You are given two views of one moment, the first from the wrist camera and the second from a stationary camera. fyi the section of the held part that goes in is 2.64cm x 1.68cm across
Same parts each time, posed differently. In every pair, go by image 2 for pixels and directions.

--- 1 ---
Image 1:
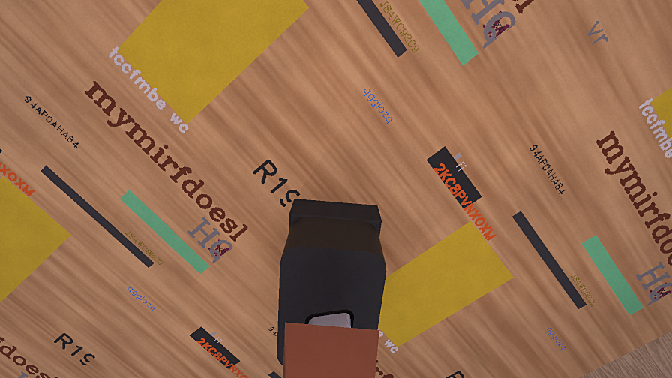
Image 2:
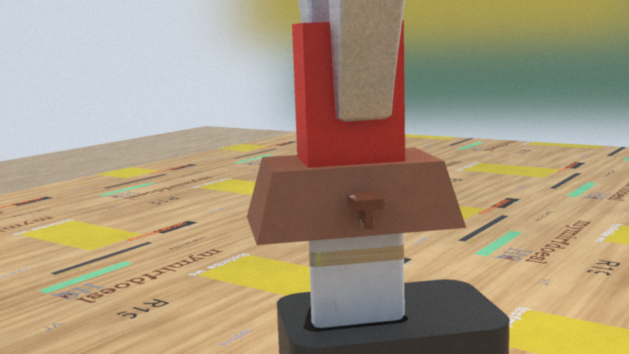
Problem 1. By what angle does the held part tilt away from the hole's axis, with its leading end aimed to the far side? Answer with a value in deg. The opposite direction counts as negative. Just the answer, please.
-0.1

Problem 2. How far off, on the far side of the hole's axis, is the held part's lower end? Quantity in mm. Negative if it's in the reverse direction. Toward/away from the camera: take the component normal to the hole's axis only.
0.1

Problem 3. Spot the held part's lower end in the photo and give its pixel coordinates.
[353, 313]

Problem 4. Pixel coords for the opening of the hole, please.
[351, 313]

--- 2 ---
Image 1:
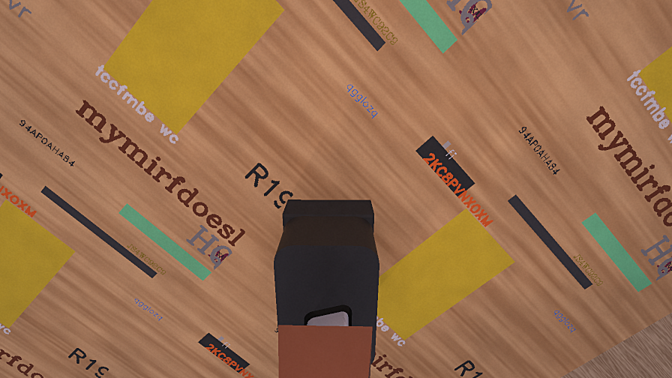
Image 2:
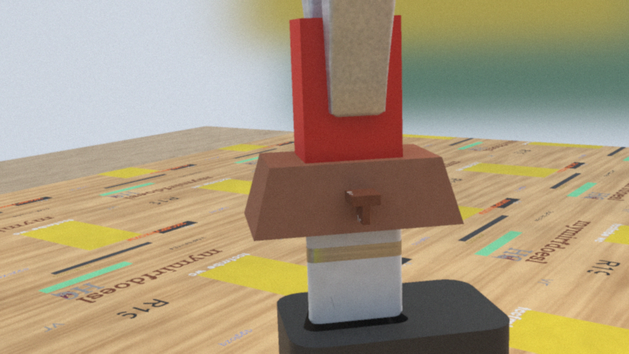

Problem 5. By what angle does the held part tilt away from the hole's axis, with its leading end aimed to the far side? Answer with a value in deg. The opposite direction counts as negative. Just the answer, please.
0.0

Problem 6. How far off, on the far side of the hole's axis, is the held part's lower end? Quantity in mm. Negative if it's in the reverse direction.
0.0

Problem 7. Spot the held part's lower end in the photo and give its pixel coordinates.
[350, 309]

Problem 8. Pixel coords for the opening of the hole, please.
[351, 313]

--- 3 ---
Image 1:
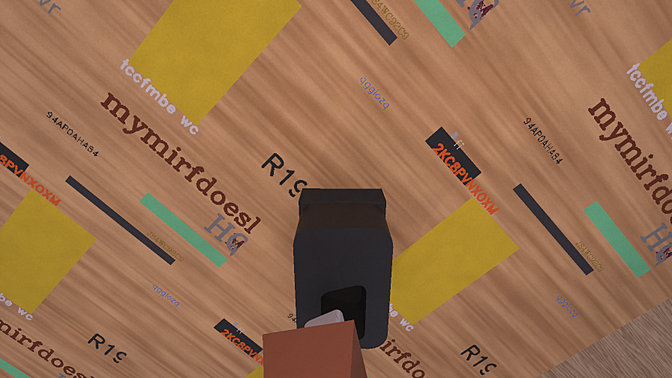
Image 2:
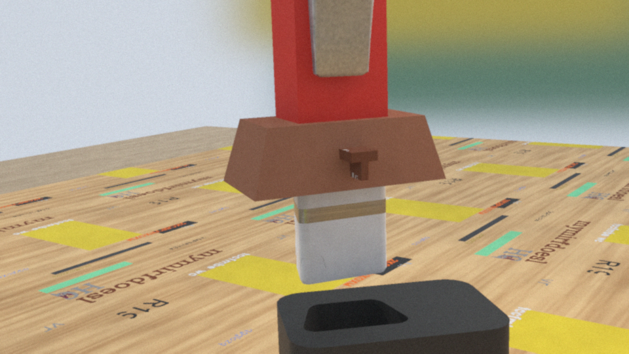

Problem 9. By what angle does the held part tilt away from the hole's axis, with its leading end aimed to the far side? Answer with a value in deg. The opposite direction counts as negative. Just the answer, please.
0.0

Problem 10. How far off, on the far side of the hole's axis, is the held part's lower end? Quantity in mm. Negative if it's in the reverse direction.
5.8

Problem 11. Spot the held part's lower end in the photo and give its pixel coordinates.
[335, 270]

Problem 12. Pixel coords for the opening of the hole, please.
[351, 313]

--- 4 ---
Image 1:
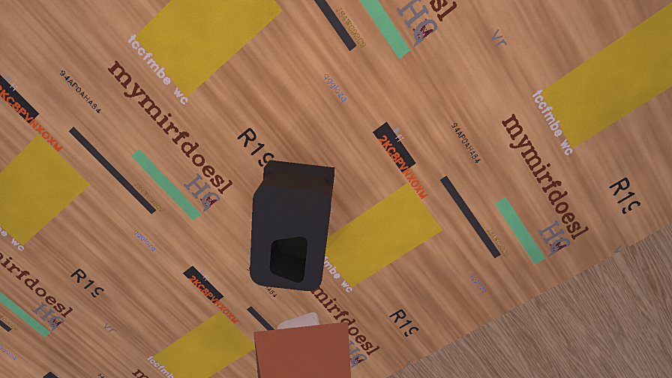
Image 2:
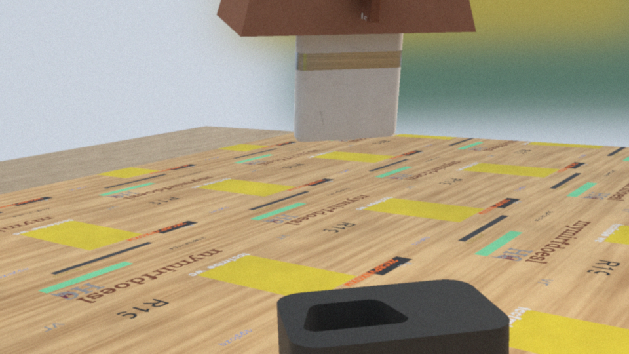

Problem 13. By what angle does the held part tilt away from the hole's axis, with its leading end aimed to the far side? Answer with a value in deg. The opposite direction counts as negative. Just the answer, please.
9.8

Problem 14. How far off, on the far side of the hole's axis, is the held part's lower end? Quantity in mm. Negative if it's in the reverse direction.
-12.7

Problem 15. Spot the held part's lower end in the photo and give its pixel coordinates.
[337, 129]

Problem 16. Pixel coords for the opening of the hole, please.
[351, 313]

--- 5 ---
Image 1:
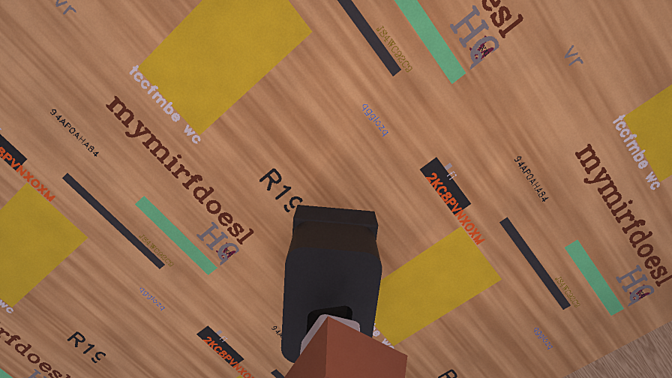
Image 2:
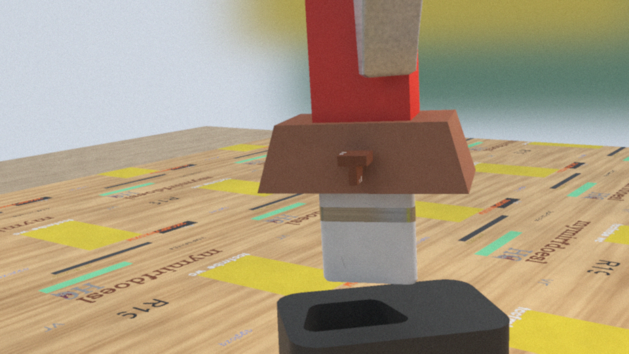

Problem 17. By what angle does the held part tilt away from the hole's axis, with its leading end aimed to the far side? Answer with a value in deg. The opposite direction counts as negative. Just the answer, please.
0.4

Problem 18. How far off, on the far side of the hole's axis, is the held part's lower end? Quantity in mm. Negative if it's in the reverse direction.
2.1

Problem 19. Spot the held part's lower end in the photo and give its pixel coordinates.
[374, 273]

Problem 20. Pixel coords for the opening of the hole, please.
[351, 313]
